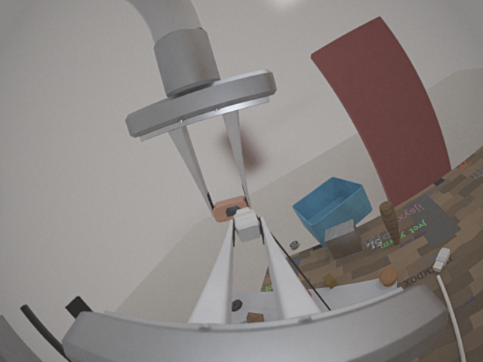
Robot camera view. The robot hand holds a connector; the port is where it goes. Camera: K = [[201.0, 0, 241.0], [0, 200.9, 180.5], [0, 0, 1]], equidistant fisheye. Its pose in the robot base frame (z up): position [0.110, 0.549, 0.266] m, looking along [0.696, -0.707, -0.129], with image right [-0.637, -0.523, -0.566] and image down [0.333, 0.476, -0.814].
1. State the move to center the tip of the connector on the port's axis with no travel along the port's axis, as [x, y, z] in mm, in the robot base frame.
[10.6, 7.7, -0.9]

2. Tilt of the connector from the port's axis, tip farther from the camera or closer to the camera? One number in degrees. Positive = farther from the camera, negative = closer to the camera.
0.2

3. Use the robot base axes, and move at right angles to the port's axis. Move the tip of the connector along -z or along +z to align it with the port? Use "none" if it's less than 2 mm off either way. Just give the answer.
none

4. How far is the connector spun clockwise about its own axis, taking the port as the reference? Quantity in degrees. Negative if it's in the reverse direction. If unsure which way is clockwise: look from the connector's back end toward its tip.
0.4

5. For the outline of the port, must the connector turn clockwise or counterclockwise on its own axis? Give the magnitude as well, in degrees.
Counterclockwise, 0.4 degrees

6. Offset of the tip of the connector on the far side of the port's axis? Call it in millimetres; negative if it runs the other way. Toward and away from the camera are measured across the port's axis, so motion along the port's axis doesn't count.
-8

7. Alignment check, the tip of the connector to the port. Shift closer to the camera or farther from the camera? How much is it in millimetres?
Farther, 8 mm

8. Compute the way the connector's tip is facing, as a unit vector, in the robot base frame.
[0.64, -0.75, 0.15]

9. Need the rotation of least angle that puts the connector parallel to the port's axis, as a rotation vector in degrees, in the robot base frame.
[2, 1, -4]
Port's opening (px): (233, 211)
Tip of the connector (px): (243, 212)
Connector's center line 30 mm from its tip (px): (247, 227)
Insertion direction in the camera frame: [-0.01, -0.27, 0.96]
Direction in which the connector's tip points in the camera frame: [-0.10, -0.26, 0.96]
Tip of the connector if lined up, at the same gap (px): (232, 220)
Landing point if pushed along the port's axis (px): (243, 203)
